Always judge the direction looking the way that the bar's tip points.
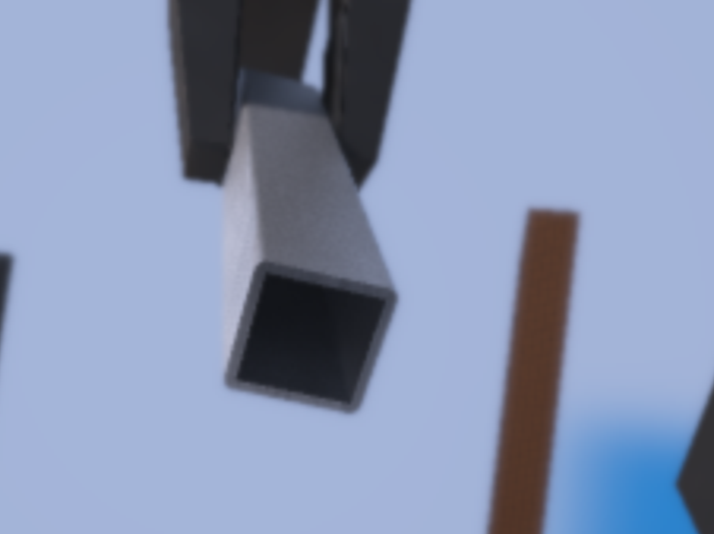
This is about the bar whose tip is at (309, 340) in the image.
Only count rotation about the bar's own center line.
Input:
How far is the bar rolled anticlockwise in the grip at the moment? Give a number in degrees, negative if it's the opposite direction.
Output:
6
